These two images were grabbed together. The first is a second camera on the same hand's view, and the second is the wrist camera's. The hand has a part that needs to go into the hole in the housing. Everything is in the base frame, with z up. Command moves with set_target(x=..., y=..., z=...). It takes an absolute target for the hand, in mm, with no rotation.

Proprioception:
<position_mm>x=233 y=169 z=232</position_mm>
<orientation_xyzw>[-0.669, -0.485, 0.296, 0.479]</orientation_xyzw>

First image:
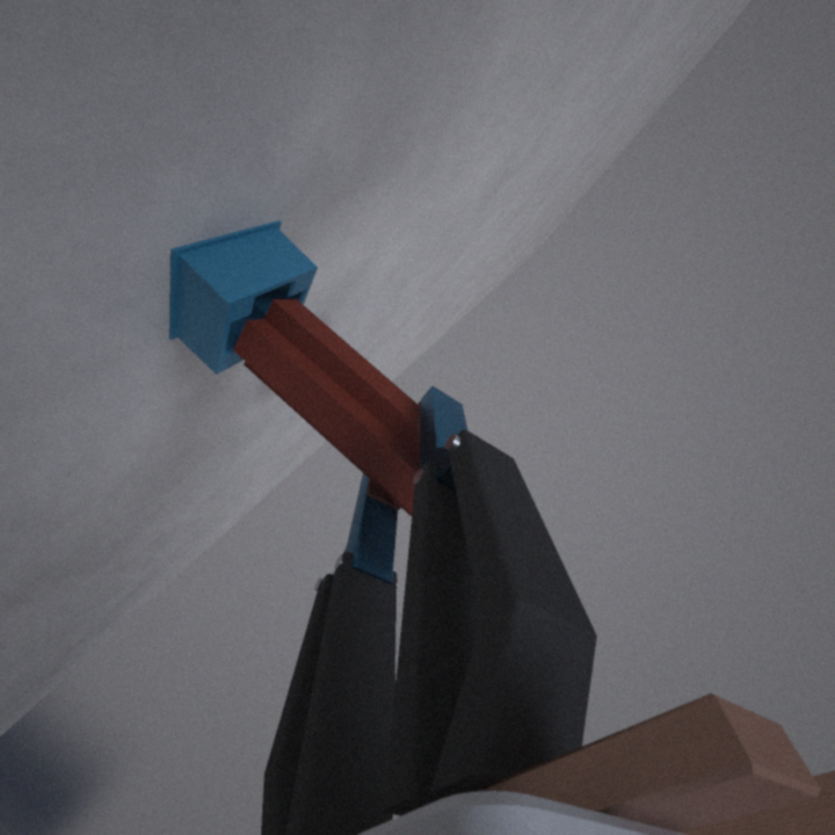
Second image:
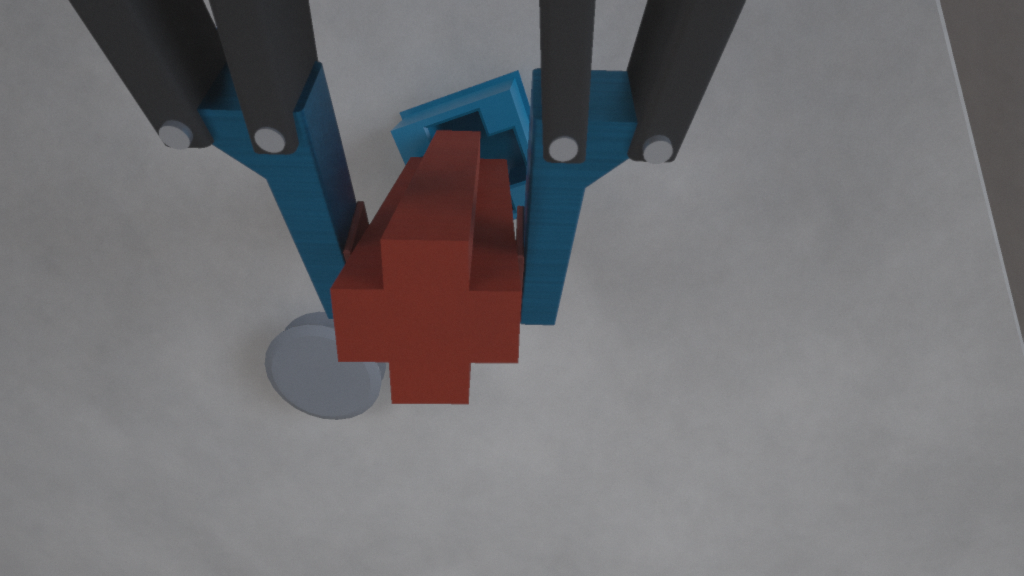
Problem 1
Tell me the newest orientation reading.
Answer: [-0.669, -0.485, 0.296, 0.479]
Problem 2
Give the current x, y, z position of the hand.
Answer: x=233 y=169 z=232
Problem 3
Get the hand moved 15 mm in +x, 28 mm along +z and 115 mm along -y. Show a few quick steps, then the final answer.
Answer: Now at x=233 y=169 z=232
Move by x=15 y=-115 z=28
x: 233 + 15 = 248
y: 169 - 115 = 54
z: 232 + 28 = 260
So: set_target(x=248, y=54, z=260)
